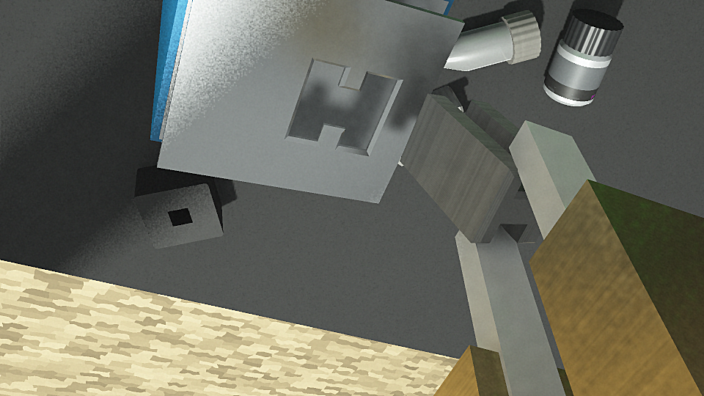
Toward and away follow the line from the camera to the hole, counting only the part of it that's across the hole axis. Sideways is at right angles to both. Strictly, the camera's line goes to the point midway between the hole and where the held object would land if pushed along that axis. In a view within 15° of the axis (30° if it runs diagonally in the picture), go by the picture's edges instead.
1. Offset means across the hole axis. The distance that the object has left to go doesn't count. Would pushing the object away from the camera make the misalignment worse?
Yes
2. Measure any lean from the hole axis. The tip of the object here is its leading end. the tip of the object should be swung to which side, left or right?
right
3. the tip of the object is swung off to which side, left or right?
left
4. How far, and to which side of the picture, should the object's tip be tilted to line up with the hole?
13° to the right
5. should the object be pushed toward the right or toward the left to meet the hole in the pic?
toward the left
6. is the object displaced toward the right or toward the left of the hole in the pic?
toward the right
